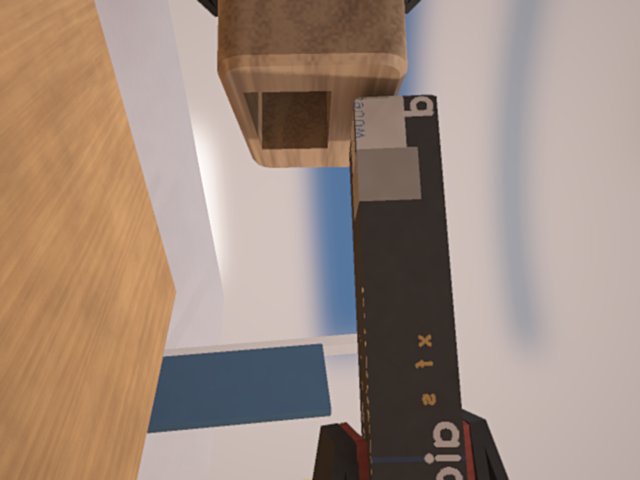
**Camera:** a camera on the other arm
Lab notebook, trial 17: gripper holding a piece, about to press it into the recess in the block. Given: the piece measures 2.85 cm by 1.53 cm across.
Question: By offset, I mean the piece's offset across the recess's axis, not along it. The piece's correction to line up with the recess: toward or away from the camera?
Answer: Away

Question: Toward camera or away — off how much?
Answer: 2.7 mm toward the camera.

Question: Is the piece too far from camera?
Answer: No

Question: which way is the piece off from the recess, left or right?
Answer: right

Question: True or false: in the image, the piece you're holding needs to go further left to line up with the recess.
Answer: True

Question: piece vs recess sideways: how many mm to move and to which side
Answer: 21.1 mm, left

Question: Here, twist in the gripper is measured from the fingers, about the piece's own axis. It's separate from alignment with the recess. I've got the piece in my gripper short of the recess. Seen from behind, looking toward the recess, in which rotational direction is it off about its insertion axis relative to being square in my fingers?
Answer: Counter-clockwise

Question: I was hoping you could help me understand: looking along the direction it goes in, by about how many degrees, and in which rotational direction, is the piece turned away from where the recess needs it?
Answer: 2° counterclockwise

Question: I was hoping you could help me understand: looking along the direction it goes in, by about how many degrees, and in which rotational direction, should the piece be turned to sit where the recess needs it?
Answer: 2° clockwise
